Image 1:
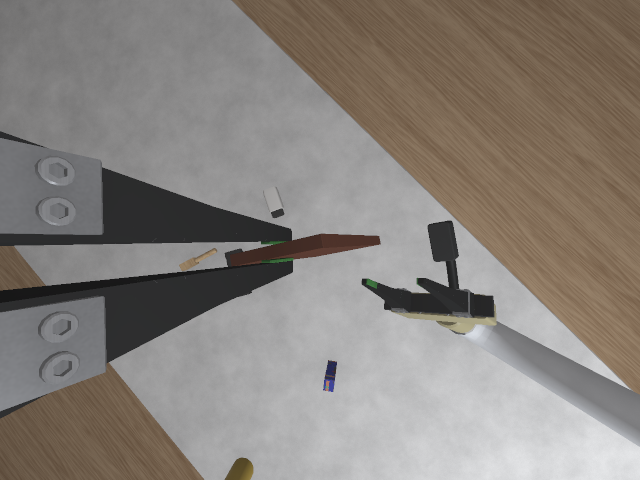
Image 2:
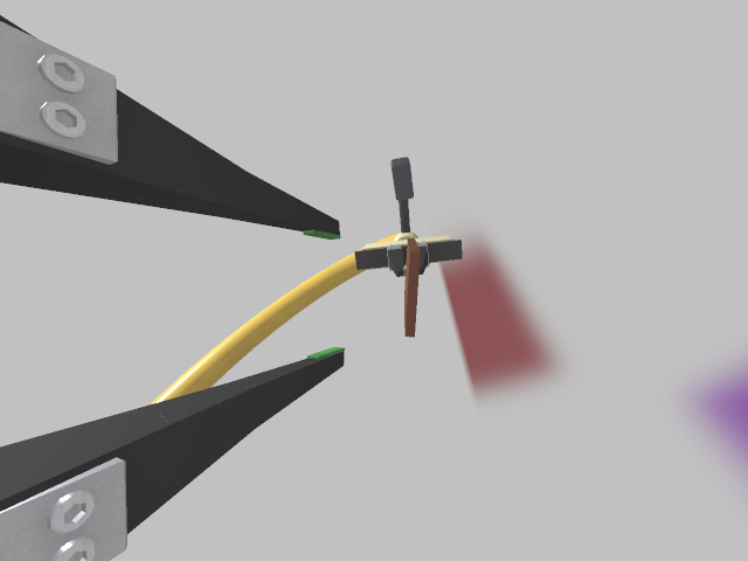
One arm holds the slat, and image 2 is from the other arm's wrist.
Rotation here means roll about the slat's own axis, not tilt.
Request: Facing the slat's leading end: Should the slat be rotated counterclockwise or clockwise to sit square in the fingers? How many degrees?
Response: 9° counterclockwise
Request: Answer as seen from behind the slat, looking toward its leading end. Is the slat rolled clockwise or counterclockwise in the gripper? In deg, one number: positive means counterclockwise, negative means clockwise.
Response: 9
